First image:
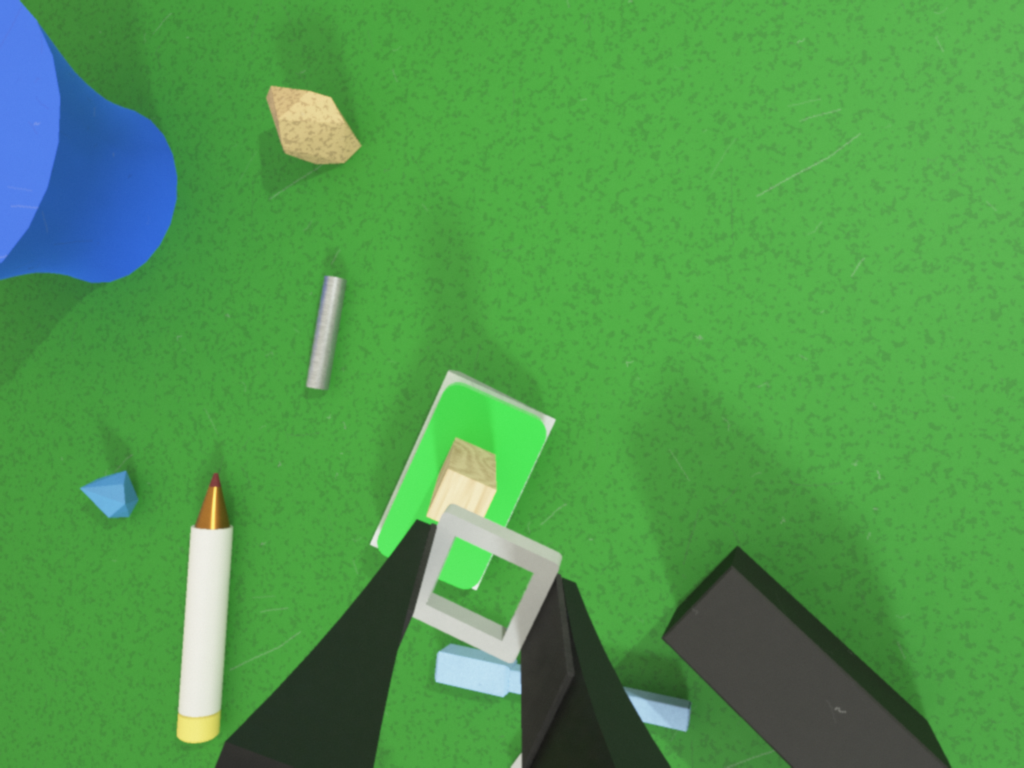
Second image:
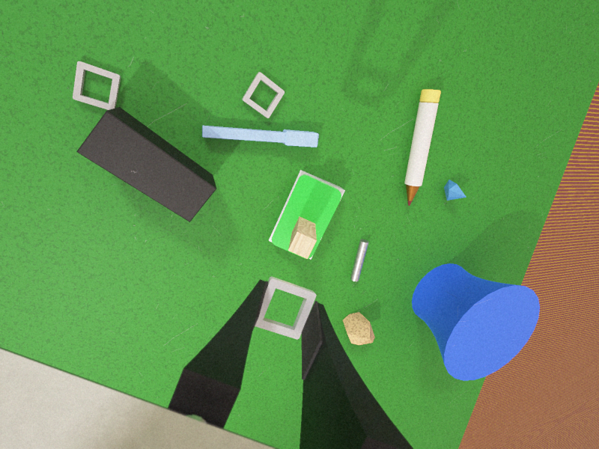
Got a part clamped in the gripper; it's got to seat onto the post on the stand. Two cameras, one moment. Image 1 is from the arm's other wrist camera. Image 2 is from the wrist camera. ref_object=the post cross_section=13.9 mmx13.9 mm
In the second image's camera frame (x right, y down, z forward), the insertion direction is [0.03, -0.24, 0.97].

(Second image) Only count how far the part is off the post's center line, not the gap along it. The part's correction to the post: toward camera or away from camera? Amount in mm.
Toward camera, 6.2 mm.
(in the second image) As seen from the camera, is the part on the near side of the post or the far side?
far
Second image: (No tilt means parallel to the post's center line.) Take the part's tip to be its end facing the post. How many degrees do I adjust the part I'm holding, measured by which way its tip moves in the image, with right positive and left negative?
11.9°
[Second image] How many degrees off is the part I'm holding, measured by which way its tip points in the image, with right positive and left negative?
-11.9°
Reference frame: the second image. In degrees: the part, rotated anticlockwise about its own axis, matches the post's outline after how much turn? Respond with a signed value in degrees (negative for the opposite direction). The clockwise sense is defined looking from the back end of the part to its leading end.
-1.6
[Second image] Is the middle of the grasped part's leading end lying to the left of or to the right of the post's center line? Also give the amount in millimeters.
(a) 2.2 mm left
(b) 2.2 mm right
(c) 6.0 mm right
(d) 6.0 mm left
d
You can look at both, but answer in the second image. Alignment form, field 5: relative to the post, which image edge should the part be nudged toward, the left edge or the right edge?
Right edge
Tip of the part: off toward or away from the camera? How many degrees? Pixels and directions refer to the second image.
Away, 10.3°
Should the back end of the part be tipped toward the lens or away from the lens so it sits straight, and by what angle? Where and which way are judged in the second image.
Away from the lens, 10.3°
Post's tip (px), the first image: (461, 503)
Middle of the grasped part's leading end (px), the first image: (484, 577)
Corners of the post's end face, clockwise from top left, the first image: (448, 468), (496, 490), (474, 537), (426, 516)
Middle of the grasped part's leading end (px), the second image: (283, 306)
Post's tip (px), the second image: (302, 245)
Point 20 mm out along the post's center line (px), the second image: (301, 255)
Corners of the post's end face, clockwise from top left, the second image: (297, 231), (316, 240), (307, 259), (288, 250)
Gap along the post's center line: 70.6 mm
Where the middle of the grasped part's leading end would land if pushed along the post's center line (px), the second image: (292, 253)
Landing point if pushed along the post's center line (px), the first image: (486, 482)
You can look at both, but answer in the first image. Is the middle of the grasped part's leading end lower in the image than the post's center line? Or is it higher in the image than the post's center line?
Higher
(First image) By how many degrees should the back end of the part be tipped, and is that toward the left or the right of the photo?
12.9°, toward the right.
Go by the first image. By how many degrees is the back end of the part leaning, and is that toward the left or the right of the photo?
12.9°, toward the left.
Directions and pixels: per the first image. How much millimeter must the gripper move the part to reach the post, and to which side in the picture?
6.6 mm to the left
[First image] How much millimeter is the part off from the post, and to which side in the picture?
6.6 mm to the right
